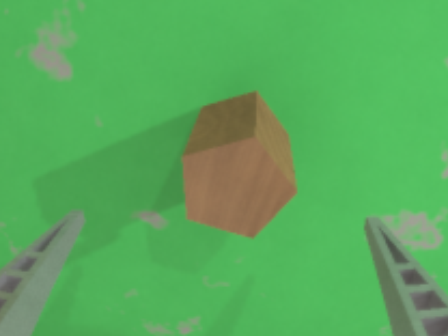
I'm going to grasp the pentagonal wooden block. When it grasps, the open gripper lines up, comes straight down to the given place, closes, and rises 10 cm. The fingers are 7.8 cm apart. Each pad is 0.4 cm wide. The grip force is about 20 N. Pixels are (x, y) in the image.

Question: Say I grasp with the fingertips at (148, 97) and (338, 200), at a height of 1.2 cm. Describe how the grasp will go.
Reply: It's held firmly, and lifts cleanly.
